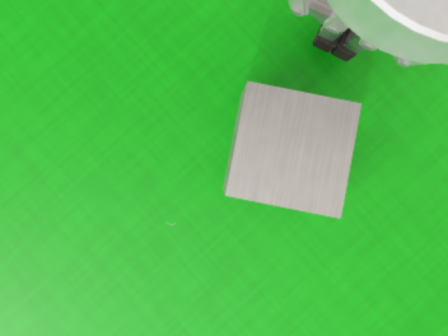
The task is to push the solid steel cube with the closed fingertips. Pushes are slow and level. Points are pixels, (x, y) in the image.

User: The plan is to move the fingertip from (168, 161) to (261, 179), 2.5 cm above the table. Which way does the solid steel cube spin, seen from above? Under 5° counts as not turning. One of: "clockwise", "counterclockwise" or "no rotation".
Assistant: counterclockwise
